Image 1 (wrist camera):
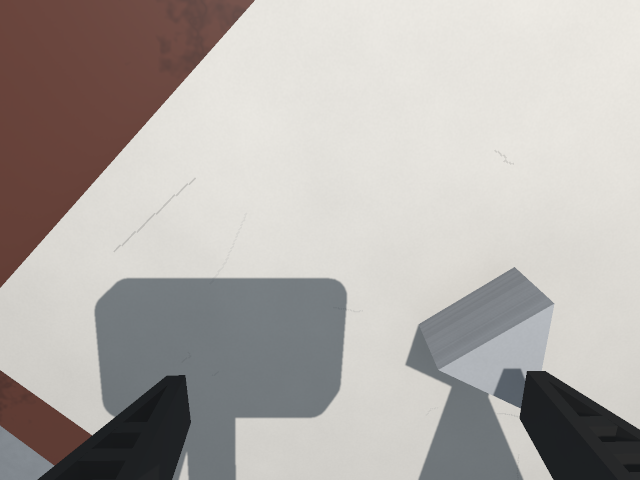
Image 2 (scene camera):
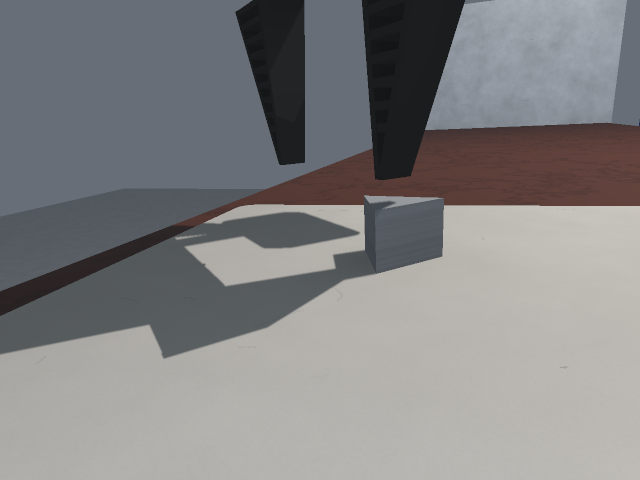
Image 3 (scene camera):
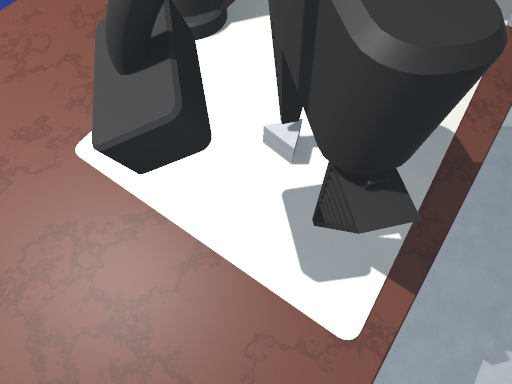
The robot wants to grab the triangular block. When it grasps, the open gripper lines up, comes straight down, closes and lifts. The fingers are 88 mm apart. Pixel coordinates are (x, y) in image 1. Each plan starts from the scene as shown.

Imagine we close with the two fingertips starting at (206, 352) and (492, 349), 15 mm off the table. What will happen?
A finger hits the triangular block on the way in.

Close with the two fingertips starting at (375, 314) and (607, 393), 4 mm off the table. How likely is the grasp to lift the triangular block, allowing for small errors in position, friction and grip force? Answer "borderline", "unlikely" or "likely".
likely

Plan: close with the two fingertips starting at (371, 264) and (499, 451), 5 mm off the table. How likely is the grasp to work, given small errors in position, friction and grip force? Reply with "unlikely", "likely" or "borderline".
borderline
